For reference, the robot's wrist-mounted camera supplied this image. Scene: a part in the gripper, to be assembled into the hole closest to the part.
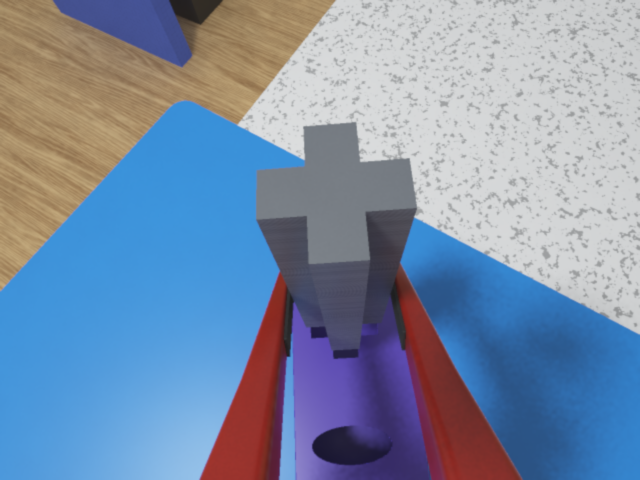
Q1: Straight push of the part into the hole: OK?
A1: Yes. It's lined up and straight, so slide it straight in.
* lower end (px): (342, 311)
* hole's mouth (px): (343, 324)
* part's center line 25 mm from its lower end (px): (341, 298)
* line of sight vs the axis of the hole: 12.0°
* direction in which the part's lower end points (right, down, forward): [0.07, 0.38, 0.92]
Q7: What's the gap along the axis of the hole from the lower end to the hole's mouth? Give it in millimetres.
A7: Can't tell exactly when looking along the axis: roughly 20 to 46 mm. A side view would help.
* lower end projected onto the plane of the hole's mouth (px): (343, 324)
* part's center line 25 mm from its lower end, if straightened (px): (341, 298)
